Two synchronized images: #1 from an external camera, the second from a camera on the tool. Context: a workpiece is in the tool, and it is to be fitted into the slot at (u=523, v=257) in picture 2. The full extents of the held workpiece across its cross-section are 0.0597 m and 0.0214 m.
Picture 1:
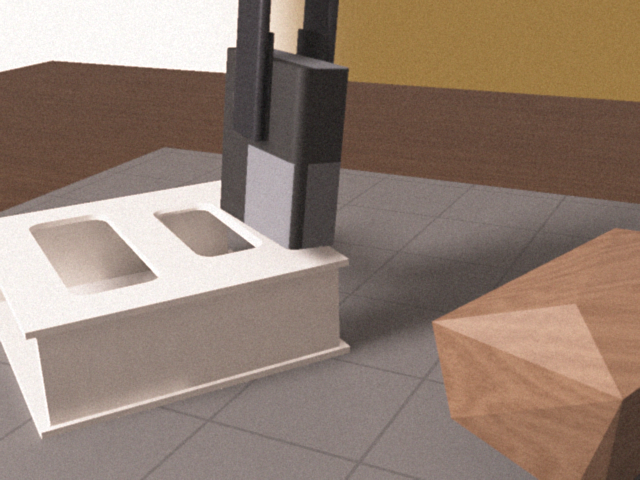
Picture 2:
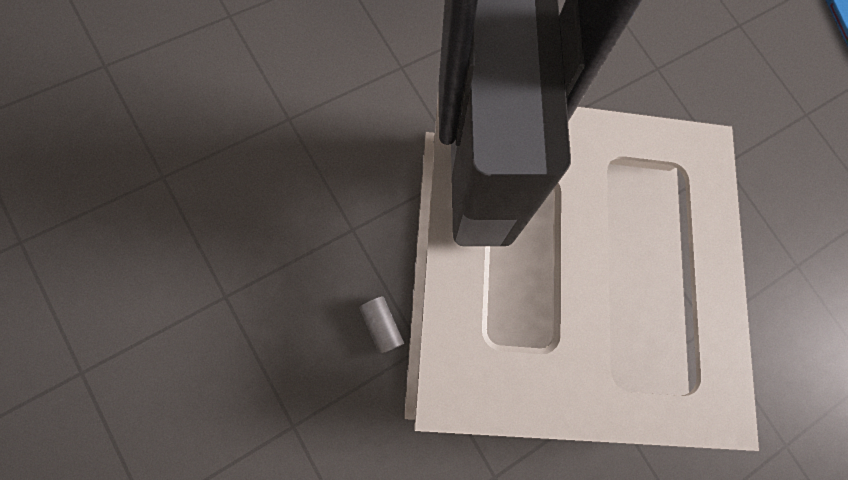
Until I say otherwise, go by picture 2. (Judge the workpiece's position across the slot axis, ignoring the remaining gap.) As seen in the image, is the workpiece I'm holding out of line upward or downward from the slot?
upward

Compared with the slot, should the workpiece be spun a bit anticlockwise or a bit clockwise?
clockwise

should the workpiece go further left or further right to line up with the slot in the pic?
further right

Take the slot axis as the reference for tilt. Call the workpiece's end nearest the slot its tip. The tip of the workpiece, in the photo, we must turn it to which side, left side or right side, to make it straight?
left
